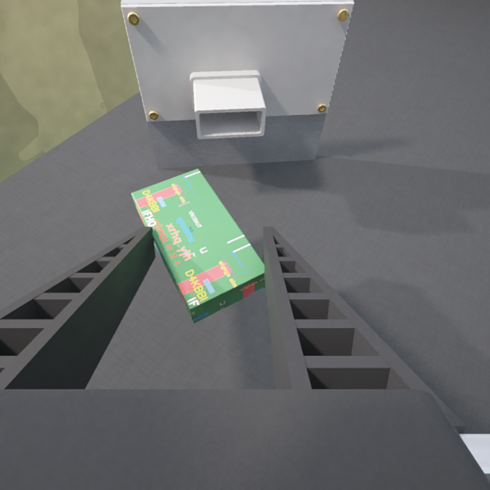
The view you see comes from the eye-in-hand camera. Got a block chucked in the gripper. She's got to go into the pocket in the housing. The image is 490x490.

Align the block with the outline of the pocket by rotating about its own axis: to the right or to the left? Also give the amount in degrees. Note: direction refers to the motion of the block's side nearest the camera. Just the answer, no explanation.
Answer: 2 degrees right
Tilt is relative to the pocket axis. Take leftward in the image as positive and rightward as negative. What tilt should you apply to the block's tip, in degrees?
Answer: -23°
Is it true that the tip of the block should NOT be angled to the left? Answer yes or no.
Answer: yes
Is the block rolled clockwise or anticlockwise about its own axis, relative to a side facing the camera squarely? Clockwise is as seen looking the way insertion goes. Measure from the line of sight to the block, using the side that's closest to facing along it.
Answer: Clockwise
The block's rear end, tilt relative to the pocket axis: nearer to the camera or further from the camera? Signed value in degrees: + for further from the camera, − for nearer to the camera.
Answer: 1
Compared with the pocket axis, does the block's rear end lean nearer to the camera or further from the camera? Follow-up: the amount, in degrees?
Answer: 1 degree further
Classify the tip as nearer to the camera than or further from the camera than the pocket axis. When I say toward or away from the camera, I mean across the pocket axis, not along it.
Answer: Further
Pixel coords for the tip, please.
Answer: [168, 190]
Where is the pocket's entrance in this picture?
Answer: [231, 123]
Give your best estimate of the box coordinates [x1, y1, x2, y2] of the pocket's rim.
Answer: [198, 110, 262, 136]
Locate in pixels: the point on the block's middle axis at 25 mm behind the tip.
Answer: [188, 224]
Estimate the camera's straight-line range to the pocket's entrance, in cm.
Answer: 21.4 cm
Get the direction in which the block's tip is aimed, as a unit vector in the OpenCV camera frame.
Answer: [-0.49, -0.72, 0.49]
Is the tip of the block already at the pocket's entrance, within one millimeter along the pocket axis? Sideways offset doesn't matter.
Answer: No
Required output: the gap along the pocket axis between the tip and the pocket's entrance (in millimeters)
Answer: 46.6
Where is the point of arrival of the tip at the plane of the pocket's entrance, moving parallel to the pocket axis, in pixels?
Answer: [169, 133]
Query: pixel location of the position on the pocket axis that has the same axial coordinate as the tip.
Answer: [239, 178]
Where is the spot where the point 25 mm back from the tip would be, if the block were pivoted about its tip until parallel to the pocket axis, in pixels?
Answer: [167, 228]
